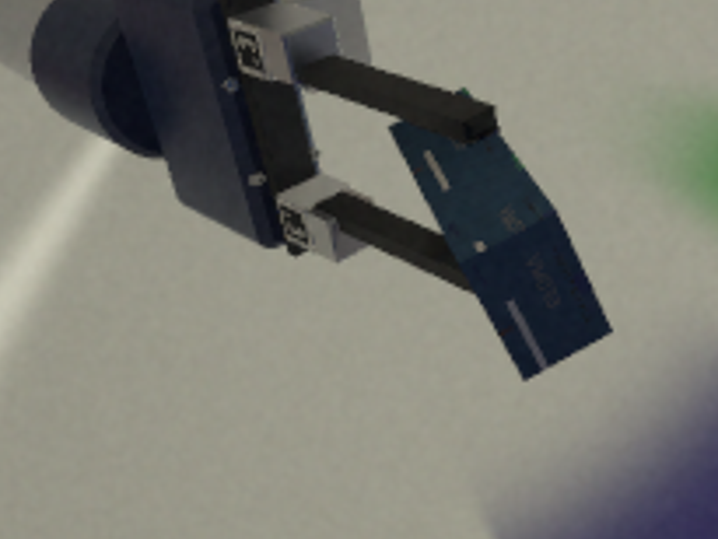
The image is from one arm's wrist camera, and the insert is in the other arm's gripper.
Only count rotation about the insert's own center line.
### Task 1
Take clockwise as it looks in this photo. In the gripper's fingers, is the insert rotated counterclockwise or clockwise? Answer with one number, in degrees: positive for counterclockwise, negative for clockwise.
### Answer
+16

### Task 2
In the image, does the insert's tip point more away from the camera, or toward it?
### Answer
toward

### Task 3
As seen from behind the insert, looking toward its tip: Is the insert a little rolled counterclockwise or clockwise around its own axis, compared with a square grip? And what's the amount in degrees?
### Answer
clockwise, 16 degrees
